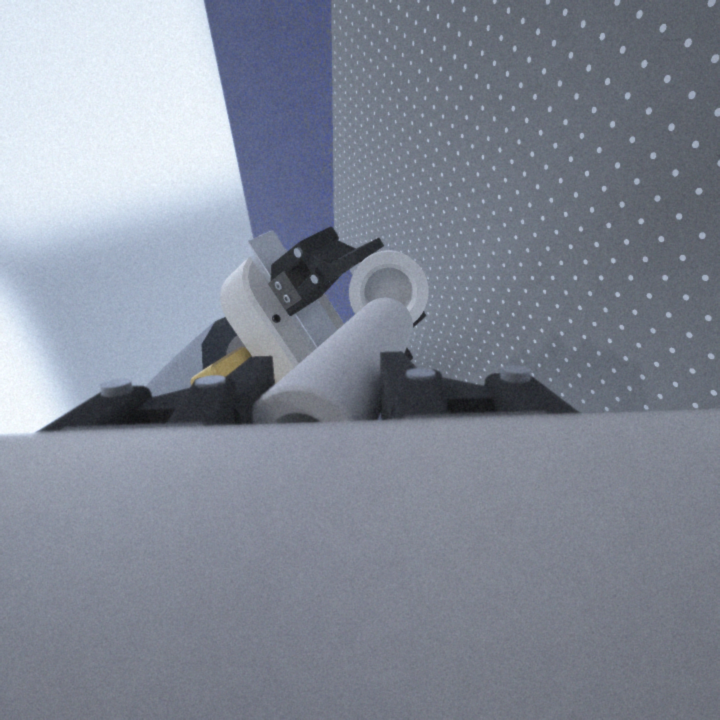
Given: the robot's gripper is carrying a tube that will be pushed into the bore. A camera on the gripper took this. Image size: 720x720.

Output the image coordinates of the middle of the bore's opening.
(388, 292)
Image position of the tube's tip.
(385, 325)
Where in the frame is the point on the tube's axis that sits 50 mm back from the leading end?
(360, 360)
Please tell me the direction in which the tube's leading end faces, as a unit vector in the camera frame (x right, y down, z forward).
[0.20, -0.27, 0.94]
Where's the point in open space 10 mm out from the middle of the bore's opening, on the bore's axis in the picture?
(389, 295)
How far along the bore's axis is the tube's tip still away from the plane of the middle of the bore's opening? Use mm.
Unclear when looking along the axis: probably 16 to 38 mm. A side view would settle it.
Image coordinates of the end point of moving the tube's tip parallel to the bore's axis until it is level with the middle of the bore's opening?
(383, 311)
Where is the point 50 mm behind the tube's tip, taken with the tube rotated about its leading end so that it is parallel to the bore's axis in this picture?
(388, 360)
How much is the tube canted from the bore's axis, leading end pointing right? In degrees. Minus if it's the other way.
9
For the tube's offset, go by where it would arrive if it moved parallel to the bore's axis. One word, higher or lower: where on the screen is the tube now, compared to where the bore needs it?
lower
